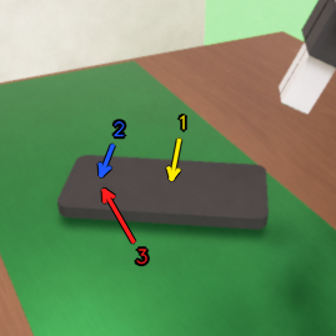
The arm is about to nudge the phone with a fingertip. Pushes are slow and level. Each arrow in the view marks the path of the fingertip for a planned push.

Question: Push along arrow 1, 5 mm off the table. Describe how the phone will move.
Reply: It slides along with almost no turn.
